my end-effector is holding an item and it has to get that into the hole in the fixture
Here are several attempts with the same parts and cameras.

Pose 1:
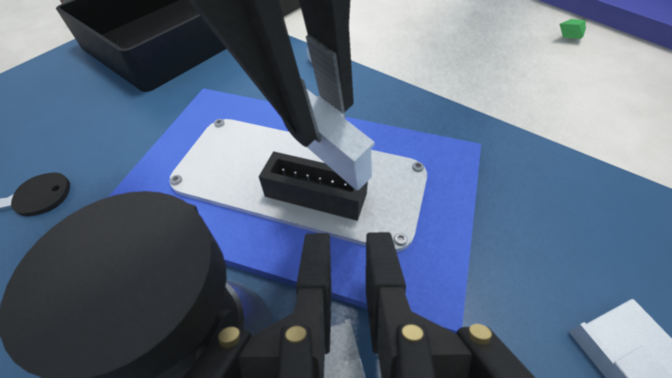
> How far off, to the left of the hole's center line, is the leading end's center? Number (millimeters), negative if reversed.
-7
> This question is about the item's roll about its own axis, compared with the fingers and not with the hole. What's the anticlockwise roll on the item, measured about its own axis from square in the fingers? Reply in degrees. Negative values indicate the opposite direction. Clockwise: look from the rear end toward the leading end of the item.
0.0
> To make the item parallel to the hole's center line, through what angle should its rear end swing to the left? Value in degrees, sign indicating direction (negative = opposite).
-6.2
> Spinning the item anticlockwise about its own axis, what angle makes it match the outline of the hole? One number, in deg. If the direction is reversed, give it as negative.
+28.0
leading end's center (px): (329, 153)
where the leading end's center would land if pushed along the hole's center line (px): (330, 183)

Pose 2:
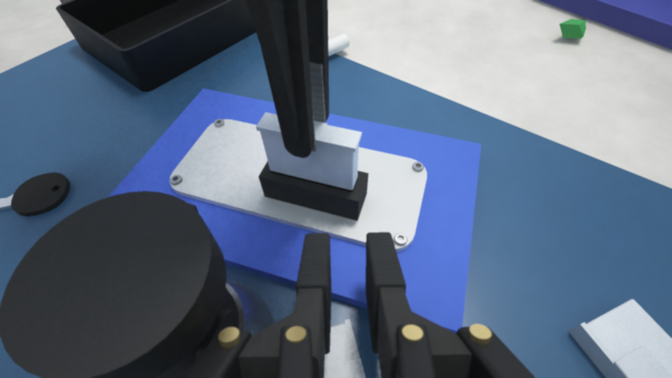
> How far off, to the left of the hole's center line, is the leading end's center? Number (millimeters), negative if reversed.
0
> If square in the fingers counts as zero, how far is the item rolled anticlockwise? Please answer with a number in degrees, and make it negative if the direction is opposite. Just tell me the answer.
0.0
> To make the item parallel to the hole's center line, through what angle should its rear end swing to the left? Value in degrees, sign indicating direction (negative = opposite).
0.0
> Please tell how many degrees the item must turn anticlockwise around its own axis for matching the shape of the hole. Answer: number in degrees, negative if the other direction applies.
0.0
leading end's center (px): (313, 173)
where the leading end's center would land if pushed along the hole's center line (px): (313, 174)

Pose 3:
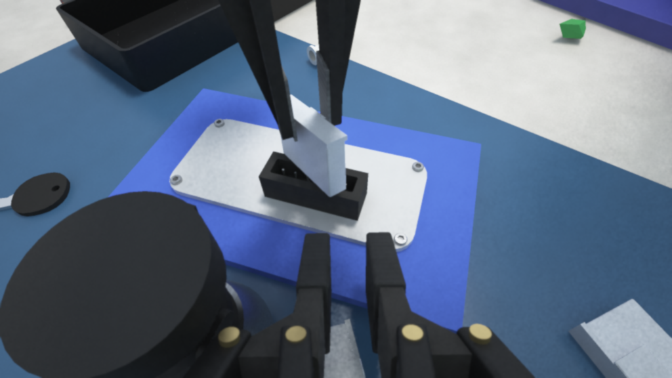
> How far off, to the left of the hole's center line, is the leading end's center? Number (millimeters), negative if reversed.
0
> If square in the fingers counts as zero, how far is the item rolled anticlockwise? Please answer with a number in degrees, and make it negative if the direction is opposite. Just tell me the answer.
+17.0
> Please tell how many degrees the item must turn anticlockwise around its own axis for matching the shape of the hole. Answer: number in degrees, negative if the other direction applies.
+36.3
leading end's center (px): (312, 169)
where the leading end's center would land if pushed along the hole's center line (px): (313, 174)

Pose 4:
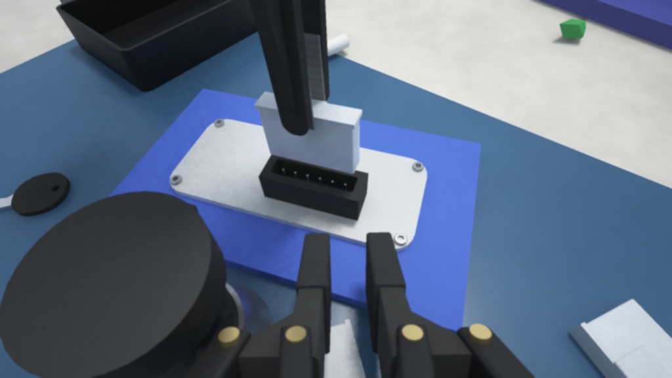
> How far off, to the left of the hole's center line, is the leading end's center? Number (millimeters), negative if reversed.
-1
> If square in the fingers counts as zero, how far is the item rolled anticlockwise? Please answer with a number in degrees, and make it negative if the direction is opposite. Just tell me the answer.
0.0
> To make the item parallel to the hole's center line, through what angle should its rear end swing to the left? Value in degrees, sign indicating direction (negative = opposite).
-1.4
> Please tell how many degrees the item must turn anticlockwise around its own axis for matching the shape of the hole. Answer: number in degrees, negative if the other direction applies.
+2.5
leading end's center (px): (314, 157)
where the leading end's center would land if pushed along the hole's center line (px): (315, 170)

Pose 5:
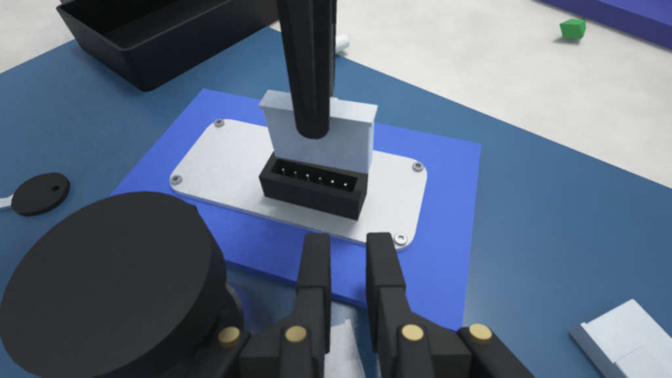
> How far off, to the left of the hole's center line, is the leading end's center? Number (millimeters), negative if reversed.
-5
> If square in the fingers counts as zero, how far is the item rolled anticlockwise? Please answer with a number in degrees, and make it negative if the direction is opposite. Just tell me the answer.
-11.3
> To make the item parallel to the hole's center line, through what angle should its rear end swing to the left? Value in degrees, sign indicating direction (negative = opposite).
-1.7
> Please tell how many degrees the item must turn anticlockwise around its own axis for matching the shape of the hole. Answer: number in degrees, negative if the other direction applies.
-1.8
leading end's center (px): (323, 157)
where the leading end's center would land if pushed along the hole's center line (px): (325, 182)

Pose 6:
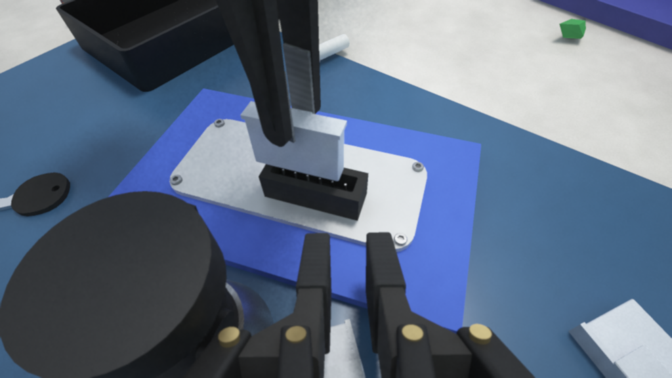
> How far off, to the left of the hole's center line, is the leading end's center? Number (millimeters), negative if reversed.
+6
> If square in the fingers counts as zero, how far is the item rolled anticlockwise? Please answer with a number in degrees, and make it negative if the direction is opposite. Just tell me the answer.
+13.8
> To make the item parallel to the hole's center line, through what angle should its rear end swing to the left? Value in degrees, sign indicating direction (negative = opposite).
+1.0
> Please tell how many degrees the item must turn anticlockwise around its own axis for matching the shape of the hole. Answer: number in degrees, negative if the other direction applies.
-0.2
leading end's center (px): (299, 164)
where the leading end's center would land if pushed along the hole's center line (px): (300, 171)

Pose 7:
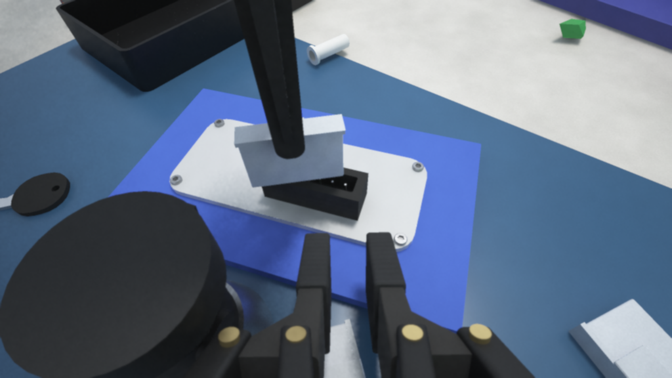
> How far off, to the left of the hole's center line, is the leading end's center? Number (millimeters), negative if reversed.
+7
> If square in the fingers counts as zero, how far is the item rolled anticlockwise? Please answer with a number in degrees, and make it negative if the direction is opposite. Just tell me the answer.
0.0
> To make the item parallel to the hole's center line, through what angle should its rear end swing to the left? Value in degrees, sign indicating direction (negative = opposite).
0.0
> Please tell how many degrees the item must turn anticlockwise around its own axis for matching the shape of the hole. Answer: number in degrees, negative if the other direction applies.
-26.7
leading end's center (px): (297, 174)
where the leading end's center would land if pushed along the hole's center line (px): (298, 182)

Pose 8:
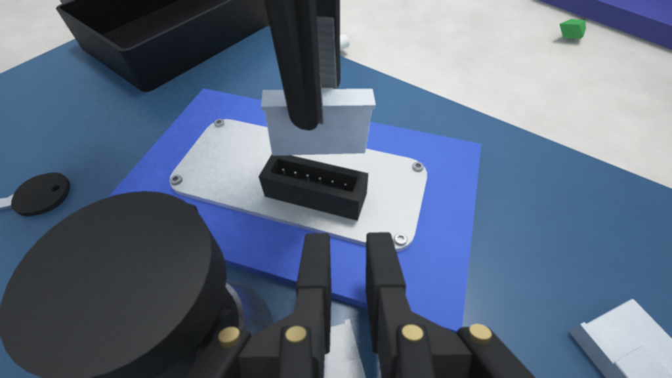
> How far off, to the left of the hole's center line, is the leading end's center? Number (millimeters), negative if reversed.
-3
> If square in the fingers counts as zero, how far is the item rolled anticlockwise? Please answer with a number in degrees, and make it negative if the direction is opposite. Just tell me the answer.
+21.8
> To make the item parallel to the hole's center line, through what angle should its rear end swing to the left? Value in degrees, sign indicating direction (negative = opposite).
+3.2
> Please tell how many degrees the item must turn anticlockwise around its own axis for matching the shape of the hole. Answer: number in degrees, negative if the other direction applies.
-21.7
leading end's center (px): (318, 147)
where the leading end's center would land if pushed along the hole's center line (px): (320, 169)
